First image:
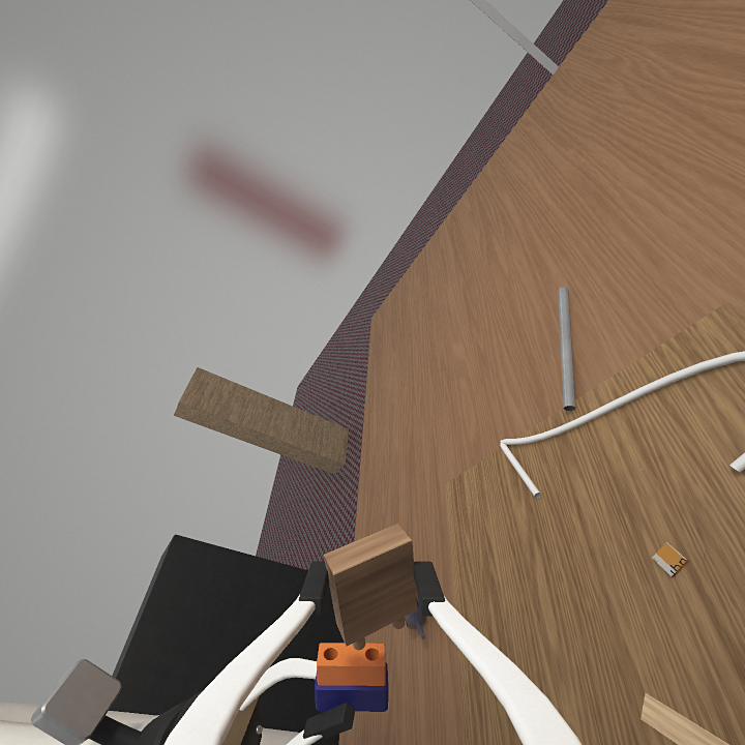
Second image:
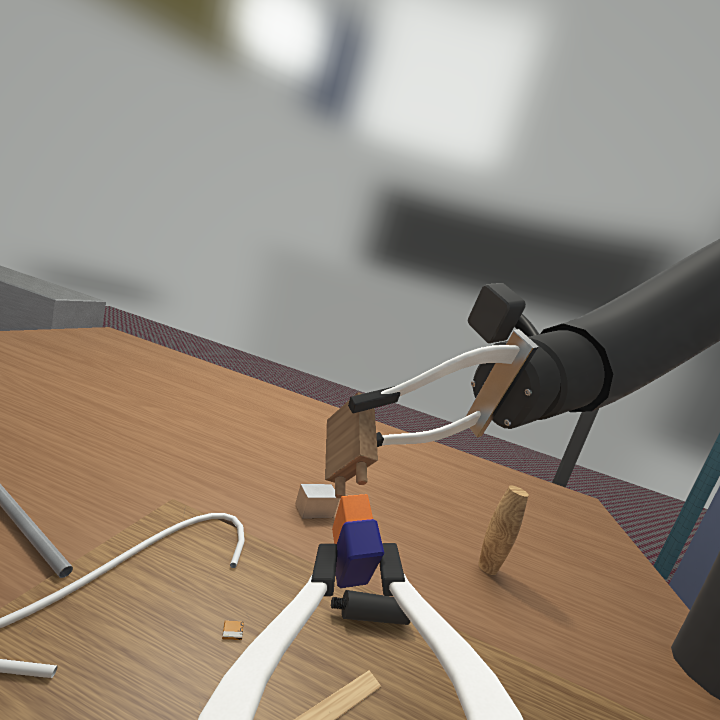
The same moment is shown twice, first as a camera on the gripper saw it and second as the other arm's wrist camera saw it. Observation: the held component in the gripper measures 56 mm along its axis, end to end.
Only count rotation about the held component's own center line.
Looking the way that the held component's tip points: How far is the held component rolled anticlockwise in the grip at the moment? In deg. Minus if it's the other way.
25
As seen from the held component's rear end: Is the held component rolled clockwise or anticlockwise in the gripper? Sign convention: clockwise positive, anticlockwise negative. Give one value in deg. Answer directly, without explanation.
-25
